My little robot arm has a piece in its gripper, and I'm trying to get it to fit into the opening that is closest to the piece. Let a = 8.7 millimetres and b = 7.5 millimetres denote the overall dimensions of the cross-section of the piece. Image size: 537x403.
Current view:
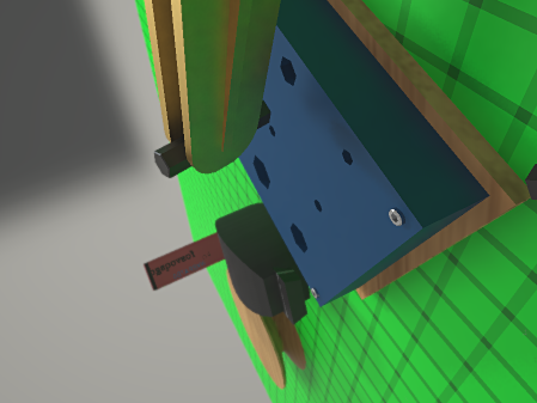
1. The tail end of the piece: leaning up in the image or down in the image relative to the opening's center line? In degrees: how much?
Down, 6°
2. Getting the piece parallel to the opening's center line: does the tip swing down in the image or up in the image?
Down
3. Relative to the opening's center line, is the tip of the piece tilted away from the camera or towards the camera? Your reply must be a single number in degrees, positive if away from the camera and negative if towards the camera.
12
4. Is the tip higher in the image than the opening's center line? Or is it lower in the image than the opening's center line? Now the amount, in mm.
Lower, 8.5 mm
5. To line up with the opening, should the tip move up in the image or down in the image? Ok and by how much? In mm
Up, 8.5 mm
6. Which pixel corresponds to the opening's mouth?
[287, 71]
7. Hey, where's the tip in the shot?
[262, 110]
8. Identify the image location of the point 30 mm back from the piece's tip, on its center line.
[181, 154]
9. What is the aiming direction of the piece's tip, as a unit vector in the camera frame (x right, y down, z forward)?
[0.80, -0.43, 0.41]
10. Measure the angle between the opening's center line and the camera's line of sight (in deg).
65°
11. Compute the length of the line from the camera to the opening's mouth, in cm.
14.0 cm
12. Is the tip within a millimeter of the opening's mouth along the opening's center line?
No
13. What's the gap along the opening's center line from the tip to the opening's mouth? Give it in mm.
12.0 mm
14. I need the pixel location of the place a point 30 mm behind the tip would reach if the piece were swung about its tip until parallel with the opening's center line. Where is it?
[170, 144]
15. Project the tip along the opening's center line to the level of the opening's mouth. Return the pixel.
[297, 97]
